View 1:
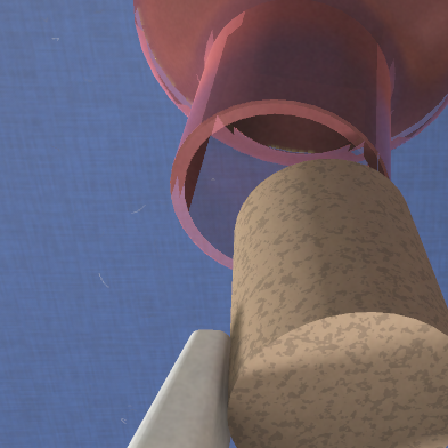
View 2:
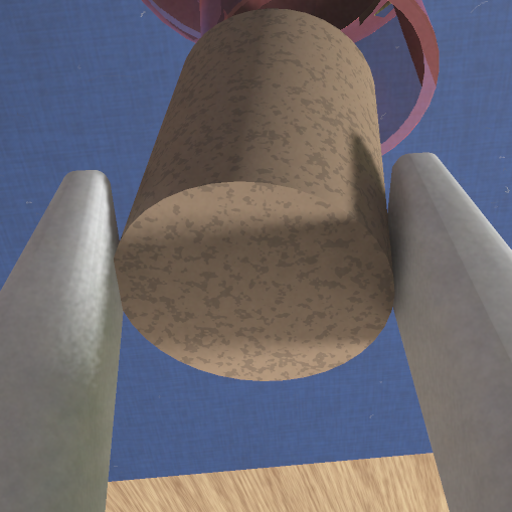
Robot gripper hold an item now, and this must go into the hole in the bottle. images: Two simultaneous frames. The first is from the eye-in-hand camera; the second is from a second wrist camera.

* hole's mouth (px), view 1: (281, 197)
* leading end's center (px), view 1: (324, 233)
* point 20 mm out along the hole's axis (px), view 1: (269, 281)
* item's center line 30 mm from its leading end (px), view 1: (348, 376)
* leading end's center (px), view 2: (276, 99)
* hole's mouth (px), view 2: (321, 83)
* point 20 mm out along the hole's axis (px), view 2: (339, 173)
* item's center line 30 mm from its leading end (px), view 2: (256, 258)
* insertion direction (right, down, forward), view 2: [-0.05, -0.72, 0.70]
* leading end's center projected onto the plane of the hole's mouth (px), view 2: (272, 73)
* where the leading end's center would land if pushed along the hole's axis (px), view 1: (326, 209)
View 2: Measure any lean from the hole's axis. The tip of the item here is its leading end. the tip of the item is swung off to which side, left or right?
right
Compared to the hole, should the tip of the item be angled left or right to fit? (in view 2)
Left.
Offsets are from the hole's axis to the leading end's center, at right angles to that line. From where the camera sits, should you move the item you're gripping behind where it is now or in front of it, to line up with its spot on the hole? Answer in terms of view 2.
Behind
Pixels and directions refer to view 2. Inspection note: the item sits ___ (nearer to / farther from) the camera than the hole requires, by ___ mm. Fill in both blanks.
Nearer to, 2.9 mm
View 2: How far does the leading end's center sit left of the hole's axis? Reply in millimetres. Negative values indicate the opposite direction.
+6.2
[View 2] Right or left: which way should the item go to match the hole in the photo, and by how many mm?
Right, 6.2 mm
